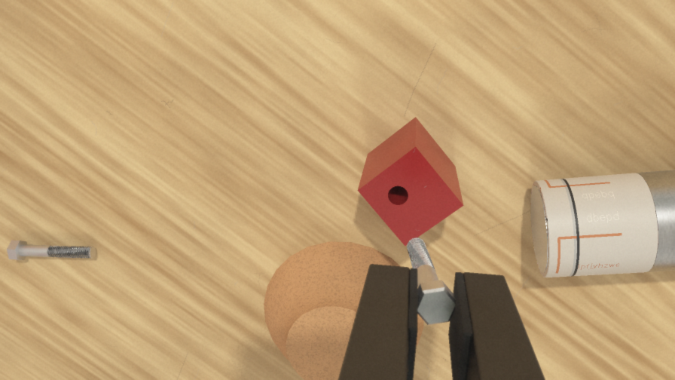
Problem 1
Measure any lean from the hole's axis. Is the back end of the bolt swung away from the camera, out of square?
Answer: No
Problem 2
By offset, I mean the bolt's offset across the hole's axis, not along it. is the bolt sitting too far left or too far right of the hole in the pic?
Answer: too far right
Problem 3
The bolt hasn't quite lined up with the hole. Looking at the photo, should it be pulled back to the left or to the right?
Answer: It should be pulled back to the left.
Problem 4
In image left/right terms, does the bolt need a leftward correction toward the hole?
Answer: Yes
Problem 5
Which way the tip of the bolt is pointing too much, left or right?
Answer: It points too much to the left.
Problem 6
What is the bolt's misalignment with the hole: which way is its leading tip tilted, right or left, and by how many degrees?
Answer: Left, 6 degrees
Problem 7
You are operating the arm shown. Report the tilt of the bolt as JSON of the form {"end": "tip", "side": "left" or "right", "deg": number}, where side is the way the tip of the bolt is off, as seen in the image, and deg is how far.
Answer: {"end": "tip", "side": "left", "deg": 6}
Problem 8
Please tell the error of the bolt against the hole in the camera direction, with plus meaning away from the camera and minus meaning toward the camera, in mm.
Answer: +4 mm
